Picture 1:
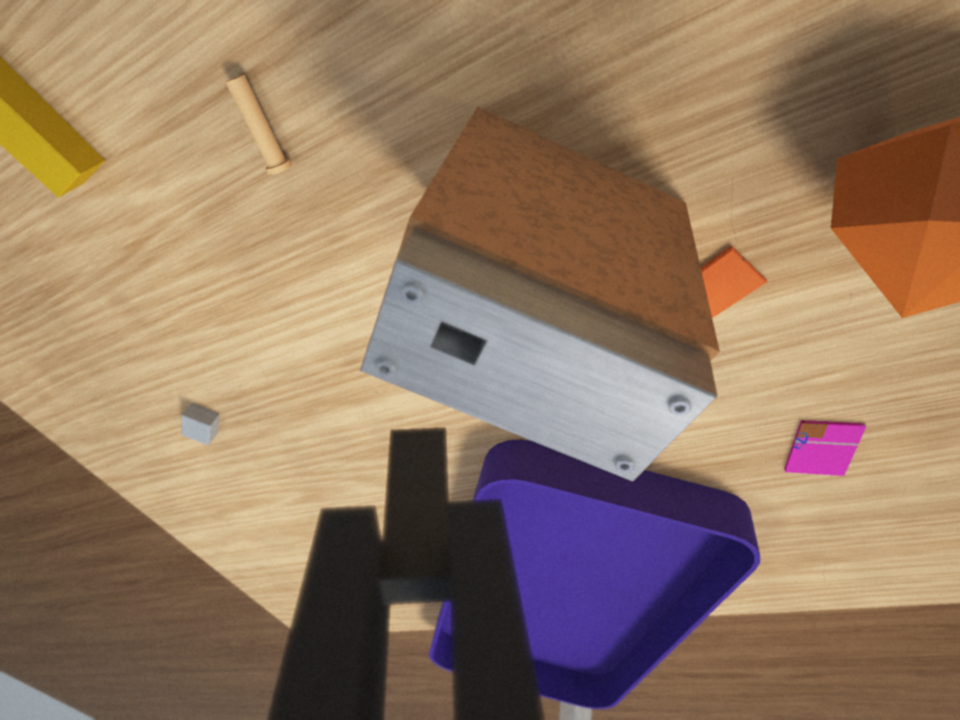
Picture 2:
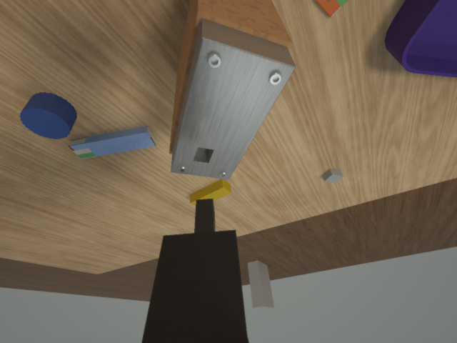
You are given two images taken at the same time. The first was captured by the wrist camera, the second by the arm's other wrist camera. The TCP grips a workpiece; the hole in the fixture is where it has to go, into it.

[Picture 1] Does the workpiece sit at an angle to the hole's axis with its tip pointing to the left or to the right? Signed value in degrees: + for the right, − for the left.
-14
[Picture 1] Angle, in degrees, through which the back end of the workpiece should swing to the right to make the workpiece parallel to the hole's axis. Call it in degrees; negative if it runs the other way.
-14
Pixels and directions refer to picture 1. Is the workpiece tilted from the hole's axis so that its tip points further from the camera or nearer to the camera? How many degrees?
Further, 4°
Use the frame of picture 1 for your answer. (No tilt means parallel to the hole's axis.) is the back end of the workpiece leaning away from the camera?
no
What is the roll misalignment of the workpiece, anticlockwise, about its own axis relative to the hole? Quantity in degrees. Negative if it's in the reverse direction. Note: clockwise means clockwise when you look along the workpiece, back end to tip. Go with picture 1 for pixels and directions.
20
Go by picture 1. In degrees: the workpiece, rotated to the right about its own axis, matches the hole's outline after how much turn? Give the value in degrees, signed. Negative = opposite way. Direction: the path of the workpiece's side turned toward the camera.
20
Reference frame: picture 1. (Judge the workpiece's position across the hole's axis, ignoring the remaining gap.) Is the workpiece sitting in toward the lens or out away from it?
out
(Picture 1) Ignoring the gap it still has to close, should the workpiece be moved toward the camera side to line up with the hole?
Yes
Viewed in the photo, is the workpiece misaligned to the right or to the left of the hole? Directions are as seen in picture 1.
Left
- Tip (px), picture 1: (419, 442)
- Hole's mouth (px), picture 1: (458, 343)
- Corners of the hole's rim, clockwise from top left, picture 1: (441, 320), (487, 340), (474, 365), (429, 347)
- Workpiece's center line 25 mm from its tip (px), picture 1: (416, 573)
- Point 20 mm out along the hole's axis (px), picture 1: (436, 409)
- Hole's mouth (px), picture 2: (203, 155)
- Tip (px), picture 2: (205, 206)
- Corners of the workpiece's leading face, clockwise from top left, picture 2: (196, 199), (213, 198), (214, 213), (198, 214)
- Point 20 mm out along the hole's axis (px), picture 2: (204, 189)
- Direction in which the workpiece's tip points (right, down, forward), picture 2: [-0.06, -0.64, 0.77]
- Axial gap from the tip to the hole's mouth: 28 mm
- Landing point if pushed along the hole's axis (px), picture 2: (204, 156)
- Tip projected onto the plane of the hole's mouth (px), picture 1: (453, 345)
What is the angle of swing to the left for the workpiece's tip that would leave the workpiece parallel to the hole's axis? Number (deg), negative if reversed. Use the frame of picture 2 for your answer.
2
